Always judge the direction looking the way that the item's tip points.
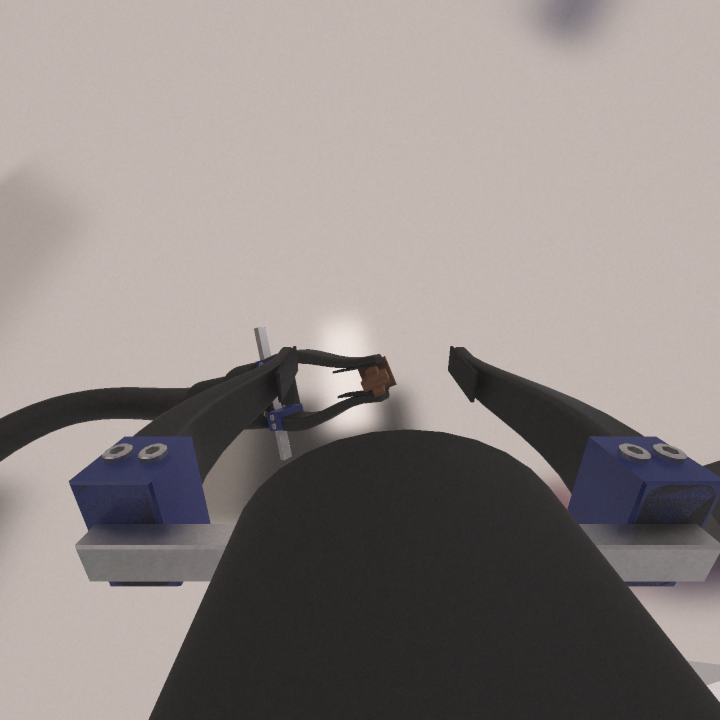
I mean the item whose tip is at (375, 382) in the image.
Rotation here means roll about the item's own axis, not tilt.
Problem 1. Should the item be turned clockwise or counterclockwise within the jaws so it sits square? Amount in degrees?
counterclockwise, 11 degrees

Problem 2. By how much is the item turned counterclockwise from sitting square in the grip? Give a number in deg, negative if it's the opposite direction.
-11
